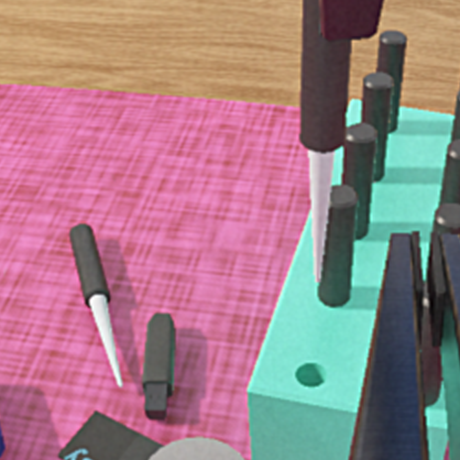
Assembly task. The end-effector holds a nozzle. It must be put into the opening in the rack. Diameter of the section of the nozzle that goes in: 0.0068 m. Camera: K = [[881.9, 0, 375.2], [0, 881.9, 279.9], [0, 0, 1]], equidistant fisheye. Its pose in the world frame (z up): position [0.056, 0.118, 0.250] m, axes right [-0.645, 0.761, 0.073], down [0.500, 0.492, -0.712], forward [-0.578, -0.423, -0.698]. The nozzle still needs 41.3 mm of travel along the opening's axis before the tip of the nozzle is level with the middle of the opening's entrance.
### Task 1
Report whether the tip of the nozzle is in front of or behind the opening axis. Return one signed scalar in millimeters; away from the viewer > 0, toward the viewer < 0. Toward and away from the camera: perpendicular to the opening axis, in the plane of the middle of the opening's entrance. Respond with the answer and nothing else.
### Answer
0.2
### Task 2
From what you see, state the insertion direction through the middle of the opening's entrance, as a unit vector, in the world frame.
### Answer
[0.00, 0.00, -1.00]
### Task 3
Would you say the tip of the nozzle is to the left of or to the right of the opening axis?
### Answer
right
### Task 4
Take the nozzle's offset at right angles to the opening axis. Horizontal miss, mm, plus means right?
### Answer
0.9 mm
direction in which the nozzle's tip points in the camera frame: [-0.07, 0.72, 0.70]
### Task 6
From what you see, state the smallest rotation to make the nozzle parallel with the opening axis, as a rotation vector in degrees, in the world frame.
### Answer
[0, 0, 0]
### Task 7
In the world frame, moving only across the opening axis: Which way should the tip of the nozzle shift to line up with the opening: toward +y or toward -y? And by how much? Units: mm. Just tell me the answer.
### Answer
0.6 mm -y
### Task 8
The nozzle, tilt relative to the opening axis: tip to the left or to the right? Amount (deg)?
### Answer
0°
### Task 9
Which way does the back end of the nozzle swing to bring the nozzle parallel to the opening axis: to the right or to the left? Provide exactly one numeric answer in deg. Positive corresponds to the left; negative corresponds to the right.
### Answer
0
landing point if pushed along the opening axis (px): (314, 374)
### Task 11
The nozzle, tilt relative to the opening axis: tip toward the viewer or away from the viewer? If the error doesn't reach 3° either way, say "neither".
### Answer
neither
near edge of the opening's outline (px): (310, 387)
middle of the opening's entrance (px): (311, 374)
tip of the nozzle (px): (317, 280)
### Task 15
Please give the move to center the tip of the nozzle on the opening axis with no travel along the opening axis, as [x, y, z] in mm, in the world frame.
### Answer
[0.7, -0.6, 0.0]
